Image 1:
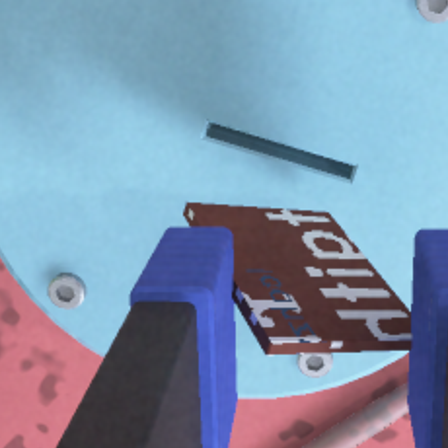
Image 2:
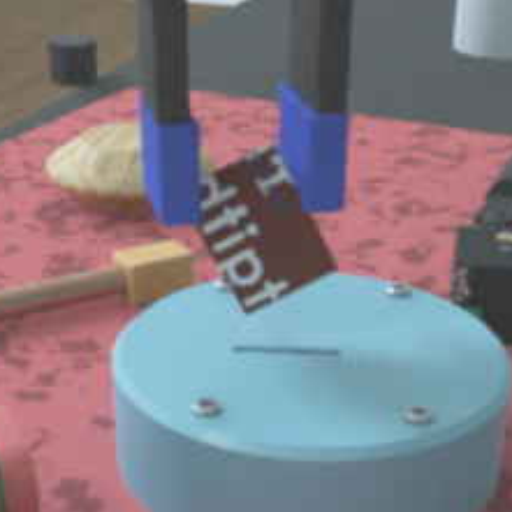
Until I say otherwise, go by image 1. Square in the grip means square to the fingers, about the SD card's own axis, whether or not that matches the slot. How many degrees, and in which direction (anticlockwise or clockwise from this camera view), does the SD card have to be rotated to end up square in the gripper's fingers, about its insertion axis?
20°, anticlockwise
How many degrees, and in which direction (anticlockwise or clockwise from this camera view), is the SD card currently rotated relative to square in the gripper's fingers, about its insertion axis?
20°, clockwise
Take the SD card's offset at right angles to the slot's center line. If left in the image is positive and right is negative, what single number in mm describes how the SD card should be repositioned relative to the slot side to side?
-0.7 mm
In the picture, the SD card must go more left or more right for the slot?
More right
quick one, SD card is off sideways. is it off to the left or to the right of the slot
to the left
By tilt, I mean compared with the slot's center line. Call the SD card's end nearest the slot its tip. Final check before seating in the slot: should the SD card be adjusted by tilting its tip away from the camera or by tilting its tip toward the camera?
It should be adjusted by tilting its tip 8° away from the camera.
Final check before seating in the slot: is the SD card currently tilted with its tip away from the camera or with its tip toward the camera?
It is tilted with its tip 8° toward the camera.
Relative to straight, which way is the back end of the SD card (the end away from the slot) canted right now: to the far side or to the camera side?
Far side
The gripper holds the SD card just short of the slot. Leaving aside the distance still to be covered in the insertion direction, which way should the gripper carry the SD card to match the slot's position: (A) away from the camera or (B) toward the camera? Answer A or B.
B
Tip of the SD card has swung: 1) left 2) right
1
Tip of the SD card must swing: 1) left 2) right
2
